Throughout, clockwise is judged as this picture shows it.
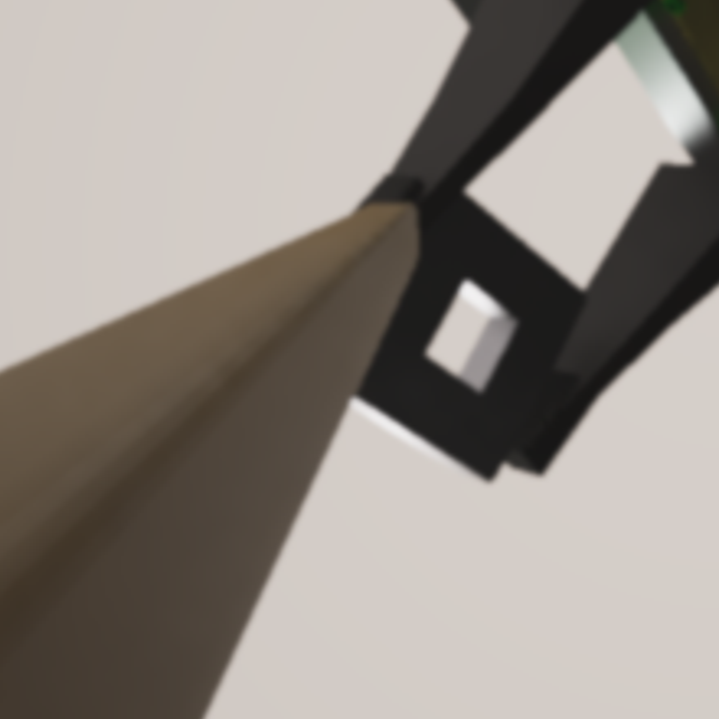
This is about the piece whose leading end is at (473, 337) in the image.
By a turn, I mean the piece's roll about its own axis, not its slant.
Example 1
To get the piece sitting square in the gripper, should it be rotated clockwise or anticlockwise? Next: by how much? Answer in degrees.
clockwise, 11.6°
